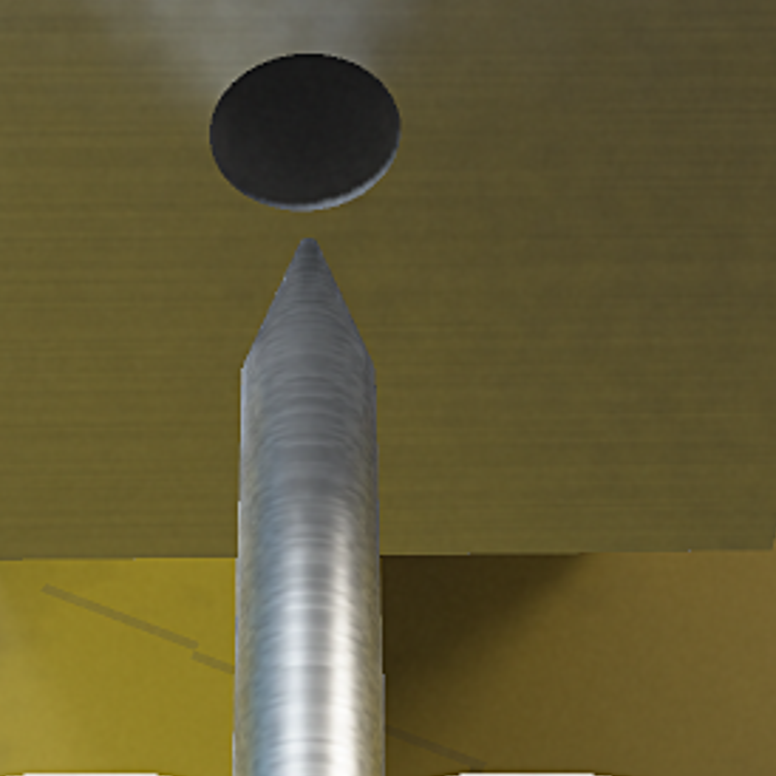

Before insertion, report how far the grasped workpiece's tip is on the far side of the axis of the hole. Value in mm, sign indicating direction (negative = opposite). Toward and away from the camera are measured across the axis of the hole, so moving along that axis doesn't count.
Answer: 2.7

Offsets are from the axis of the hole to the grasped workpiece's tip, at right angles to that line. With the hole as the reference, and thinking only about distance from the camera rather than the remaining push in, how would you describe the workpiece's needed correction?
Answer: Closer to the camera

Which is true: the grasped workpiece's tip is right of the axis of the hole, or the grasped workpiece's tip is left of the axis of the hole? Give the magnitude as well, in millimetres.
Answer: 0.2 mm left

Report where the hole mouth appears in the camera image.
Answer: x=305, y=134

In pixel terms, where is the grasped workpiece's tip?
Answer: x=308, y=245

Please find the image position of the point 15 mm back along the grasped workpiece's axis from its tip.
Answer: x=308, y=532

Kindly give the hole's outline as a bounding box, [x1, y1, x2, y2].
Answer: [210, 54, 400, 210]

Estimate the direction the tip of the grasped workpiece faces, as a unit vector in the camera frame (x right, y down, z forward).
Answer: [0.00, -0.80, 0.60]

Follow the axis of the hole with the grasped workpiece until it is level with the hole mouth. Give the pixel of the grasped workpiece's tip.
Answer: x=304, y=191
